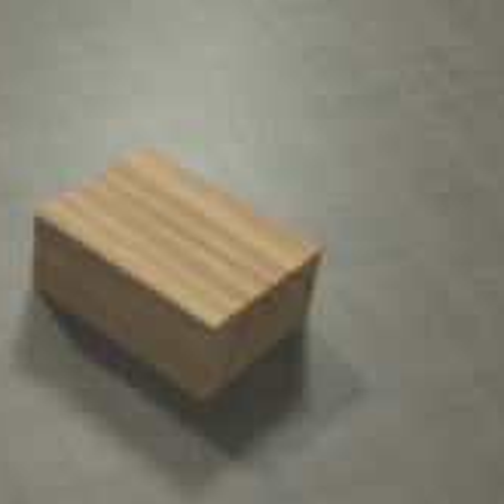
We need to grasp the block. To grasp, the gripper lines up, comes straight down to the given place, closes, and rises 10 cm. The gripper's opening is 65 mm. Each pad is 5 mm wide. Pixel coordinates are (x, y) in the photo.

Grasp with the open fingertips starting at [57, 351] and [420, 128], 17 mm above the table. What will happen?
The fingers miss it, and close on air.
